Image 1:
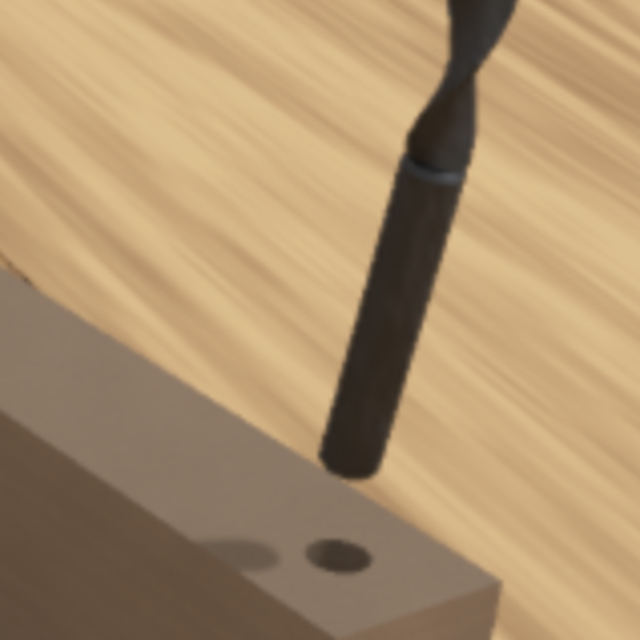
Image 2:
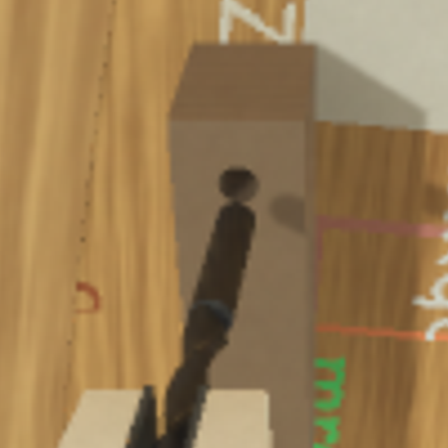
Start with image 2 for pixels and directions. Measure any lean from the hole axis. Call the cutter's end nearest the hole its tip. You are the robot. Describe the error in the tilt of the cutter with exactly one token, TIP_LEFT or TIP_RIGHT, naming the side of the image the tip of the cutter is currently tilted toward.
TIP_RIGHT

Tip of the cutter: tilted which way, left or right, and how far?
2° to the right

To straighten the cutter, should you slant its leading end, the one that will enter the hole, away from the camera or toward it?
toward
